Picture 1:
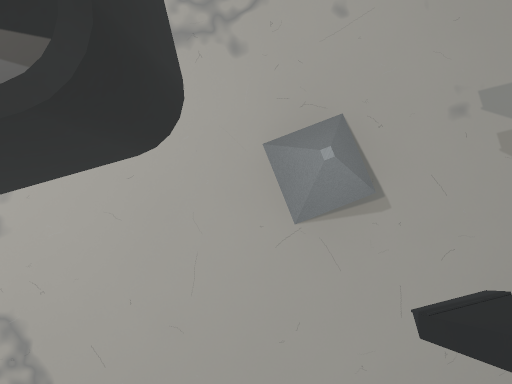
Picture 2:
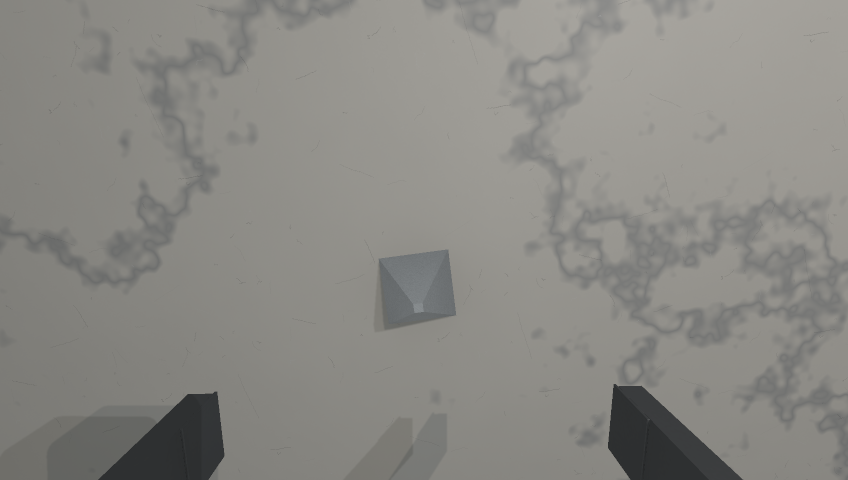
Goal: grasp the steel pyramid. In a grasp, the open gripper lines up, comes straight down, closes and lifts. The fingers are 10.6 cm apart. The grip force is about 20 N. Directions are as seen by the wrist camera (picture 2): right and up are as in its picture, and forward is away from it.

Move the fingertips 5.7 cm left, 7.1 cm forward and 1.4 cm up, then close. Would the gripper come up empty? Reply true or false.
true
